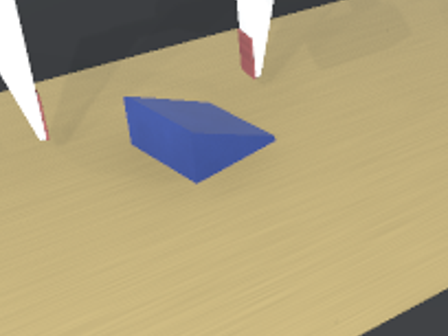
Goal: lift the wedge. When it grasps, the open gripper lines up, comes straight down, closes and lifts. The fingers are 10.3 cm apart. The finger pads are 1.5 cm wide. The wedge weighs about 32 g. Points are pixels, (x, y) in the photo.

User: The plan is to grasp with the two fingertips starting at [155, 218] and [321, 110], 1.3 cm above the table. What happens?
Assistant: The fingers miss it, and close on air.
